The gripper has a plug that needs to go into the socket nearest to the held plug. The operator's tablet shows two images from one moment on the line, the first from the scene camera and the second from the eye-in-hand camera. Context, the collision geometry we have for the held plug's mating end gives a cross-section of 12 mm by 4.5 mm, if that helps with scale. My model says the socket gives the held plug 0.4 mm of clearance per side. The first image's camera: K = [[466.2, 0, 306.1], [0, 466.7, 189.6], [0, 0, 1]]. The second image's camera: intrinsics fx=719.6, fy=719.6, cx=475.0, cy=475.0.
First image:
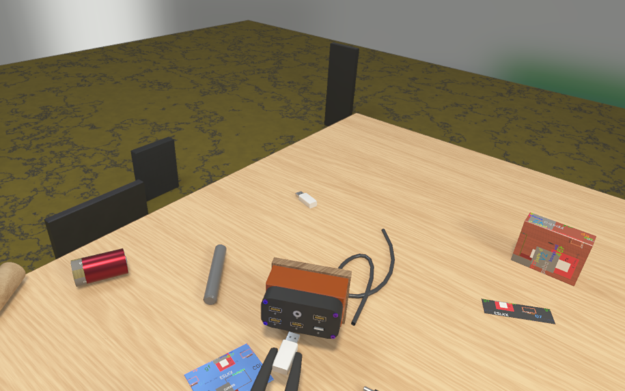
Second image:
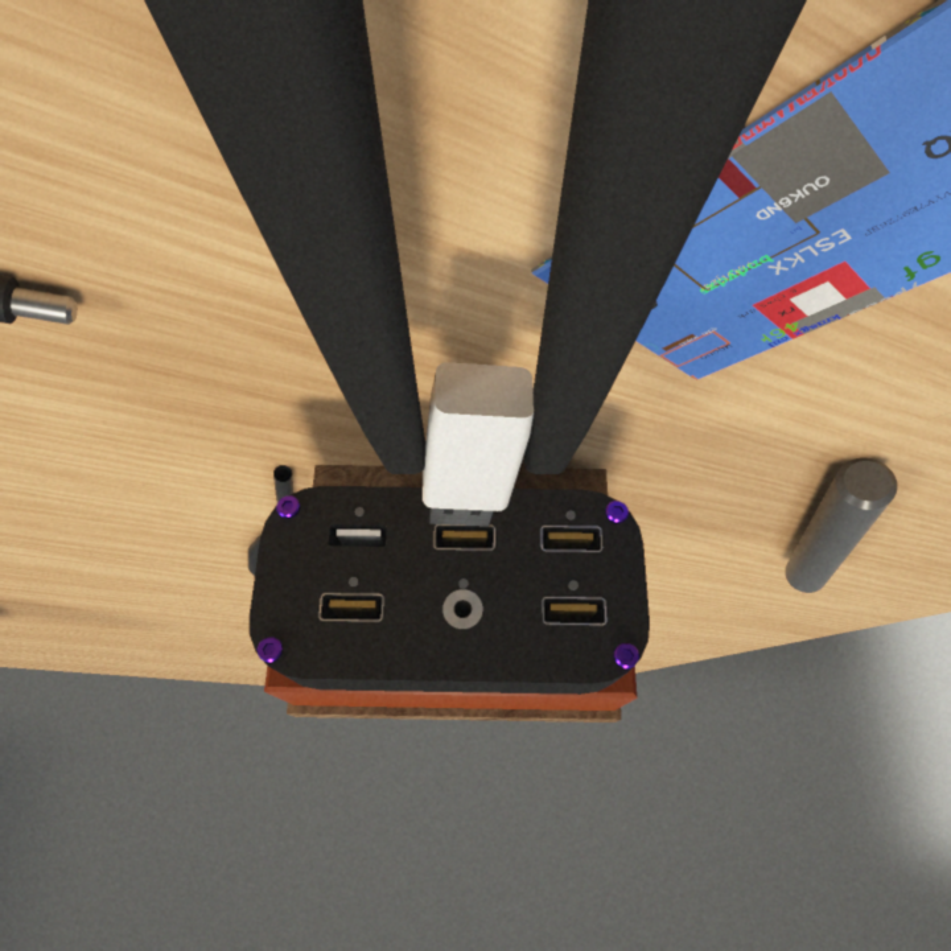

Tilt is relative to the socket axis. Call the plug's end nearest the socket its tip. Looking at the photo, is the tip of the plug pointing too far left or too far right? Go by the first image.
It's pointing too far right.
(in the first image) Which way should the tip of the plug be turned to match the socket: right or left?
Left
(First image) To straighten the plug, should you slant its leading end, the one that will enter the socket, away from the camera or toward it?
away
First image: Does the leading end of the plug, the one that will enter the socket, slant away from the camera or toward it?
toward
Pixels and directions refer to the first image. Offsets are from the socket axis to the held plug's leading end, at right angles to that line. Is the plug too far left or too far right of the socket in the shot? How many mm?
Right, 0.9 mm
